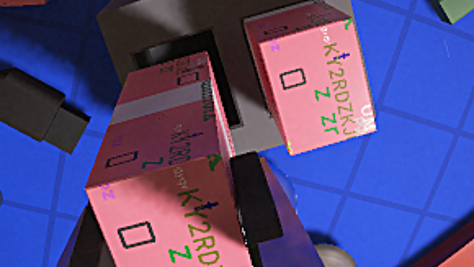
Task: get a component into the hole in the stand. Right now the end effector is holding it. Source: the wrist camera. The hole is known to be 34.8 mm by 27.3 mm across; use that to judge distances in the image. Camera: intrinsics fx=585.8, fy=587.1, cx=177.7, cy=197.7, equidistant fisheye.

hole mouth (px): [188, 89]
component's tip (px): [182, 109]
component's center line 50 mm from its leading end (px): [180, 169]
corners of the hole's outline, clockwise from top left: [133, 54], [211, 29], [240, 124], [166, 146]
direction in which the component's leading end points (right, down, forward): [0.02, -0.45, 0.90]
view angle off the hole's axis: 15 deg
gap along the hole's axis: 6 mm
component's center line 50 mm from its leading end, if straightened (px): [181, 167]
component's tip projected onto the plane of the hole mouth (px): [182, 104]
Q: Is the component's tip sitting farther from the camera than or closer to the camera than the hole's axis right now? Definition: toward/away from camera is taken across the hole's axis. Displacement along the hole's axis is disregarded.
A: farther
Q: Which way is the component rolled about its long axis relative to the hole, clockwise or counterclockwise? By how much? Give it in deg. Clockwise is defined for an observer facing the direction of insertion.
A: clockwise, 2 deg
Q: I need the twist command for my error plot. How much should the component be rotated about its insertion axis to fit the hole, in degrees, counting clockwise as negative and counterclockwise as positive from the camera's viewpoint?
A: 2°
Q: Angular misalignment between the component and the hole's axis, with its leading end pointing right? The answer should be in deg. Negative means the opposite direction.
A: 1
